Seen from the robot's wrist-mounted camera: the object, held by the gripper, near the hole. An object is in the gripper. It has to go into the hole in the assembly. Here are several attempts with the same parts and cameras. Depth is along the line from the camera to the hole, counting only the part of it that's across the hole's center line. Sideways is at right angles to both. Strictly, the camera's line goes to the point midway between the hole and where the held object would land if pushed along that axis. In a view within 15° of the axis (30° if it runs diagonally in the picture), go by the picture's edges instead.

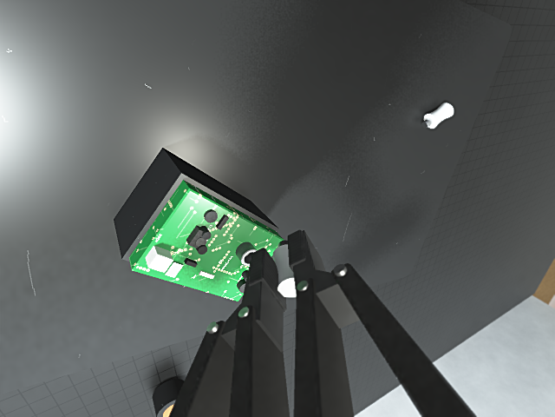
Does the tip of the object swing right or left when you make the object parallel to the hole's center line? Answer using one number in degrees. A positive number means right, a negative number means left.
-23.0

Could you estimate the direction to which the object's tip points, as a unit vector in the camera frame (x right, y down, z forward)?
[-0.12, -0.61, 0.78]

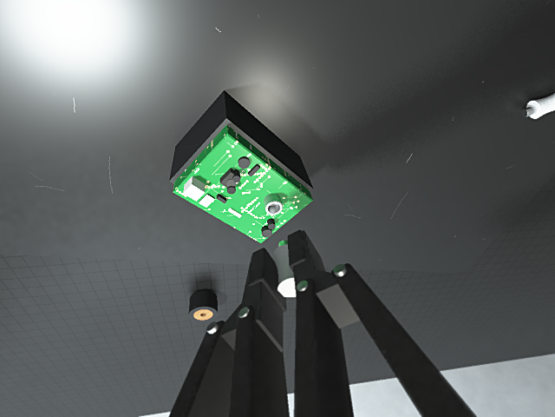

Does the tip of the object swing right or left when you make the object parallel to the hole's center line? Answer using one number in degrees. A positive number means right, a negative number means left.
-1.6

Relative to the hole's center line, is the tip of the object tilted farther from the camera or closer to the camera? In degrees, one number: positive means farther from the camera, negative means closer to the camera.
2.6

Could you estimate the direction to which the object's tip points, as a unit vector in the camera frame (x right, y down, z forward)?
[-0.12, -0.61, 0.78]

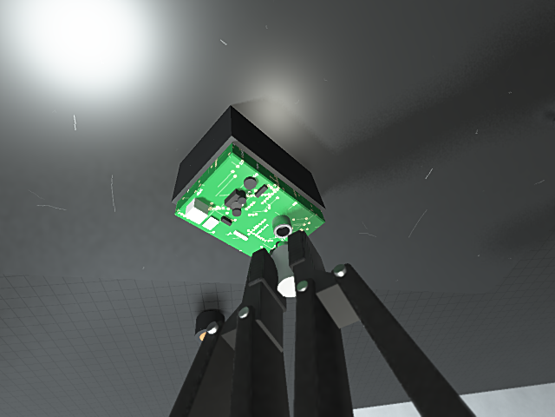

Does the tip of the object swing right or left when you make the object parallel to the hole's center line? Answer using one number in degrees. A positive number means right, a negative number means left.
0.8

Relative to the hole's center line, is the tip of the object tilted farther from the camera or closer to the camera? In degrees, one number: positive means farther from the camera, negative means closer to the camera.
2.5

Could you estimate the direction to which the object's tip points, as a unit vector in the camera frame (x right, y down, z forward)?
[-0.13, -0.58, 0.81]

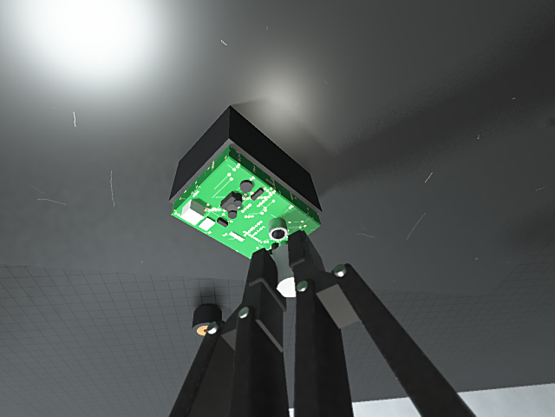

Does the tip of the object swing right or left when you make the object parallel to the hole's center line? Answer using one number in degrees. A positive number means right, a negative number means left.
0.5

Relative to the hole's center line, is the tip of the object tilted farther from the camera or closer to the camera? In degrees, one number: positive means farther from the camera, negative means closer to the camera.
2.8

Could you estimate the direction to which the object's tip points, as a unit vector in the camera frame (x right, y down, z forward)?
[-0.10, -0.60, 0.79]

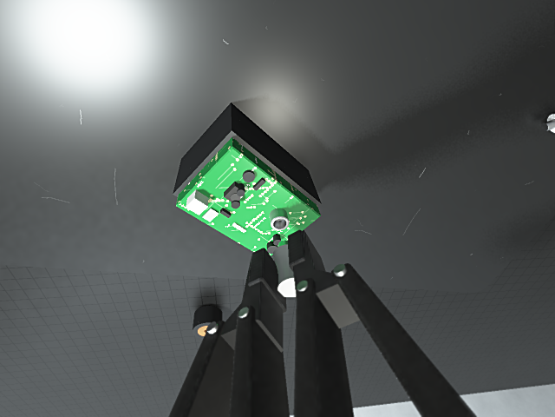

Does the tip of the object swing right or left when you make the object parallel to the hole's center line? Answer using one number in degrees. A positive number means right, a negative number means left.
0.0

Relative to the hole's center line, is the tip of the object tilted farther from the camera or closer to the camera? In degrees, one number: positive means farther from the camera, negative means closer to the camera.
0.0

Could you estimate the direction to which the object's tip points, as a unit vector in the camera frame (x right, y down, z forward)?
[-0.12, -0.61, 0.78]

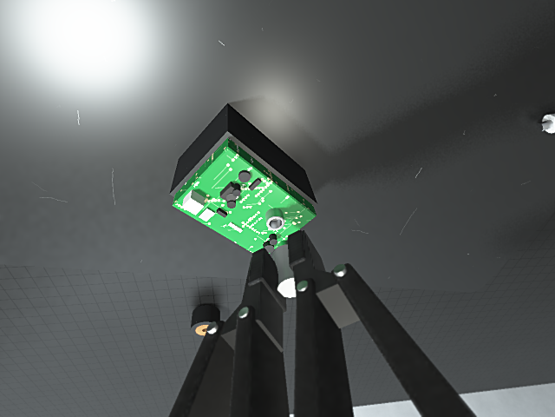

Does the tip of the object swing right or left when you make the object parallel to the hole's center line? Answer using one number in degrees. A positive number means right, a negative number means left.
-0.1

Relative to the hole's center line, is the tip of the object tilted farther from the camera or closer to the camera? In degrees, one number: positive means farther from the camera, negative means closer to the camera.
-0.1

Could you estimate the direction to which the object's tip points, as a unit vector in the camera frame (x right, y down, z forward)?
[-0.12, -0.61, 0.78]
